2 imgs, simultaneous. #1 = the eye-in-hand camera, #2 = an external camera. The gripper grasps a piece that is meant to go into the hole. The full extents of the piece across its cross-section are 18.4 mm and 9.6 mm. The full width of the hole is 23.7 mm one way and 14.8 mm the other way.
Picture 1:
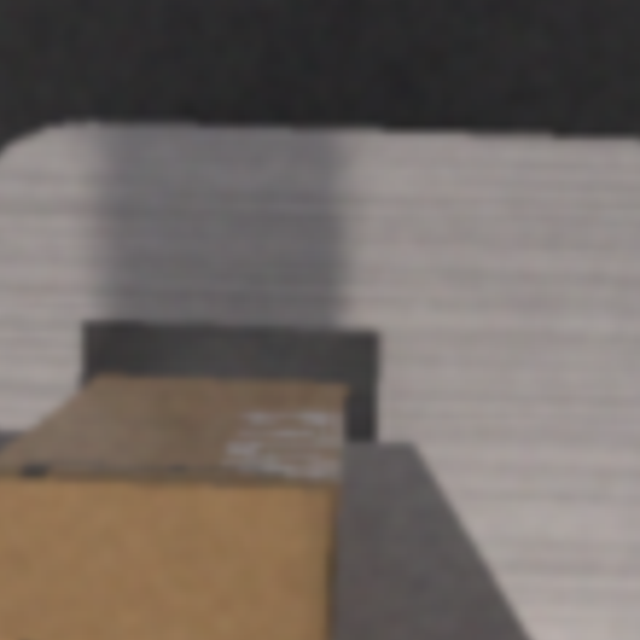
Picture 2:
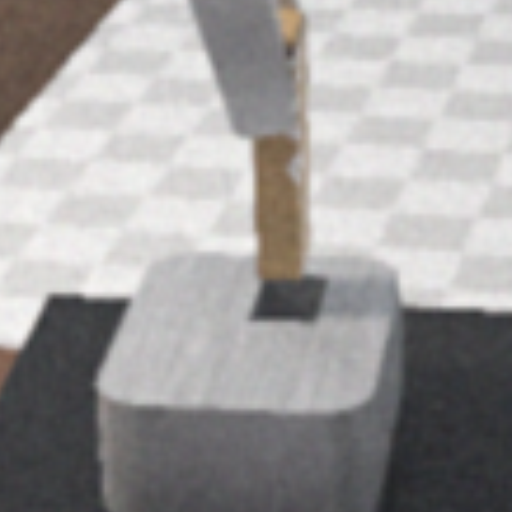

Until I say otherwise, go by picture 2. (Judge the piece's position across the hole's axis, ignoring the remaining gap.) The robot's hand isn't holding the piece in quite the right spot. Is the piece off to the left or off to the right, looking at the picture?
It's off to the left.
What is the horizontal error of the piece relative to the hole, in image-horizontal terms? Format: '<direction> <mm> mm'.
left 0.9 mm
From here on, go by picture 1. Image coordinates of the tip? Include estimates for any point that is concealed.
(220, 443)
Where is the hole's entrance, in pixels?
(227, 418)
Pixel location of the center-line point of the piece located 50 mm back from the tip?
(163, 552)
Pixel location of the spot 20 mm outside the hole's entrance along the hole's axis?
(211, 449)
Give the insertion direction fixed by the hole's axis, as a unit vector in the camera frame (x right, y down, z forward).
[0.12, -0.01, 0.99]
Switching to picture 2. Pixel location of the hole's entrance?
(289, 297)
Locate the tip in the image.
(284, 261)
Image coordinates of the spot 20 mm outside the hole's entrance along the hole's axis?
(287, 214)
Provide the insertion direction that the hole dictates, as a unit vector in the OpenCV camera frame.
[0.07, 0.89, 0.45]
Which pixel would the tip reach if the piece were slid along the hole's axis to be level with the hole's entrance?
(285, 297)
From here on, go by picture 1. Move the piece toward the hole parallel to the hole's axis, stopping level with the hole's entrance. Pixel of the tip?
(226, 430)
